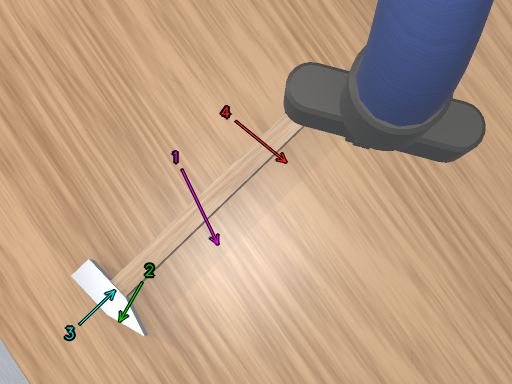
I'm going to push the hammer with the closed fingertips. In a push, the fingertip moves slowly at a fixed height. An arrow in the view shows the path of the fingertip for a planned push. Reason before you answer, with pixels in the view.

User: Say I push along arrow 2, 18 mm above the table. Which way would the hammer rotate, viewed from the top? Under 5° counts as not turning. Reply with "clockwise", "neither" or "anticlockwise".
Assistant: Center of mass: [124, 279]
Path: [142, 282] to [119, 320]
Looking along the push, its line passes 17 mm left of the center of mass.
Pushing on the left turns it clockwise.
Answer: clockwise
